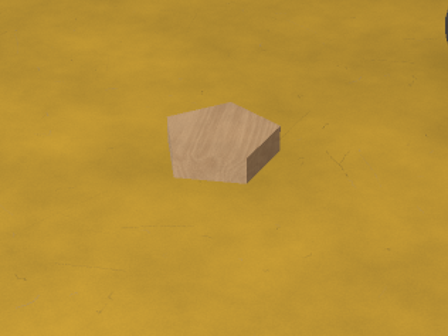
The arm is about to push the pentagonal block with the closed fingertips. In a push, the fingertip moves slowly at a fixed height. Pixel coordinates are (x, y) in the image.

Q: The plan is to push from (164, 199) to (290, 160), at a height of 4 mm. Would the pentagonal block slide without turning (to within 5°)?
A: No.
